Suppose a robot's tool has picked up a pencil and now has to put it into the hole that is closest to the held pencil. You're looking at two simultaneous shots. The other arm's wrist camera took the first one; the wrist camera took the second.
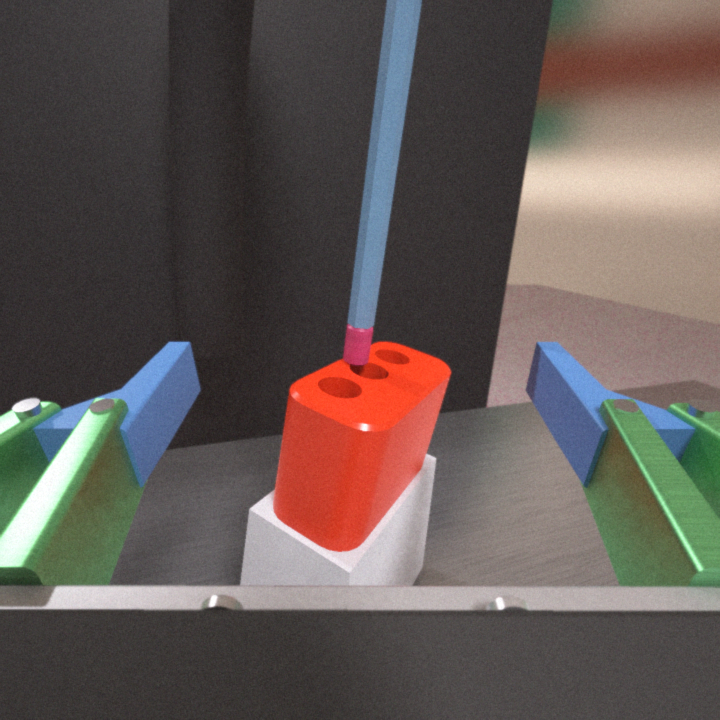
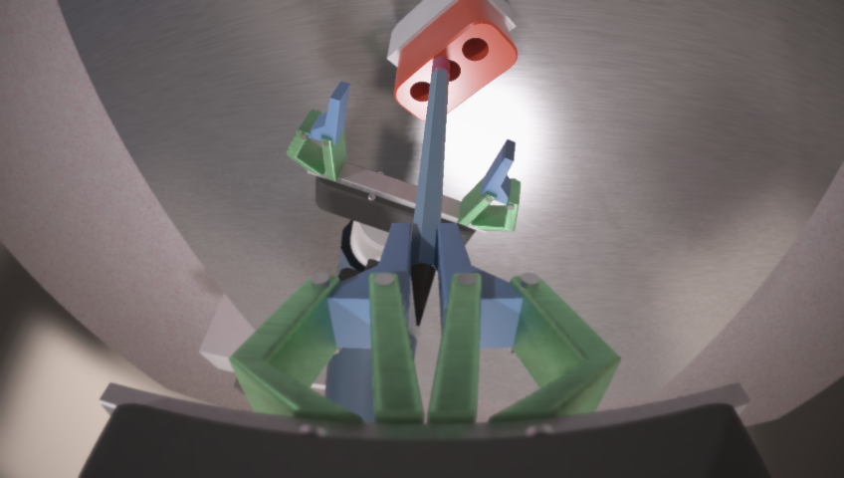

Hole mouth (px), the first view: (369, 370)
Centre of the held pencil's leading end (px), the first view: (355, 362)
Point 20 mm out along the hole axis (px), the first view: (381, 315)
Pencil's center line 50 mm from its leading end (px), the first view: (375, 213)
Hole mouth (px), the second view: (447, 71)
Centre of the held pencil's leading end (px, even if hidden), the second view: (441, 62)
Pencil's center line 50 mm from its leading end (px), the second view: (436, 118)
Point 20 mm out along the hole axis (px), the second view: (449, 90)
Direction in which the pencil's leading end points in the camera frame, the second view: [0.08, -0.81, 0.58]
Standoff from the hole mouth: 0.4 mm
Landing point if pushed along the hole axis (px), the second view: (441, 62)
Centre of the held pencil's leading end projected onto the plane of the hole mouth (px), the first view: (355, 363)

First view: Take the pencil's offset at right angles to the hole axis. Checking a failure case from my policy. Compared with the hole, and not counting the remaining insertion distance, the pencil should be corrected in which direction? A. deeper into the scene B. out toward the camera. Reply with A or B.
B

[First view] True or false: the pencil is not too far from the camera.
False

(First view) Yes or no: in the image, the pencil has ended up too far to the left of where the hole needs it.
Yes

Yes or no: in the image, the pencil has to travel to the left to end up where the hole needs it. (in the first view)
No

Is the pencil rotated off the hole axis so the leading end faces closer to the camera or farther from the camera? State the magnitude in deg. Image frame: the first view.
Farther, 1 deg

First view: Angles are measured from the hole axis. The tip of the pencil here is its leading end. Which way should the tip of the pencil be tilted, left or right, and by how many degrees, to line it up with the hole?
Left, 4 degrees

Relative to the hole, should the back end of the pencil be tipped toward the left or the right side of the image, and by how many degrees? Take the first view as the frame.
Toward the right side, 4 degrees
